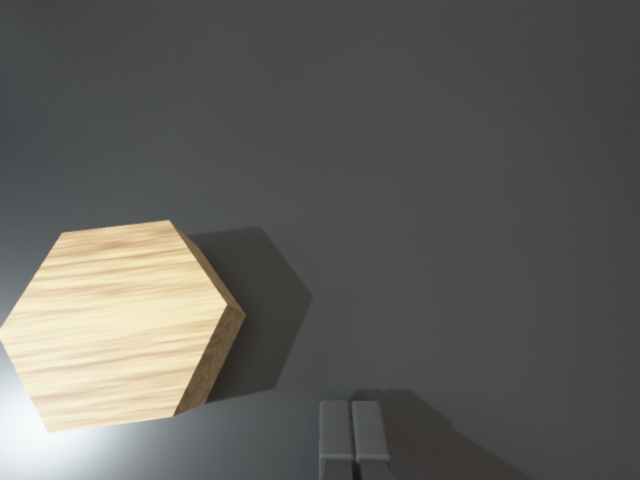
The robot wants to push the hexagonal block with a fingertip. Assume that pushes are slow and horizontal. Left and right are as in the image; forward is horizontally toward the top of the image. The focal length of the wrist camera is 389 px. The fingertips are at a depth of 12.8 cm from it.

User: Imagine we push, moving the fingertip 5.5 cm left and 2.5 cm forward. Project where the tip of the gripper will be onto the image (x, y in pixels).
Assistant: [189, 339]

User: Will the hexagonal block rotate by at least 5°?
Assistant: No
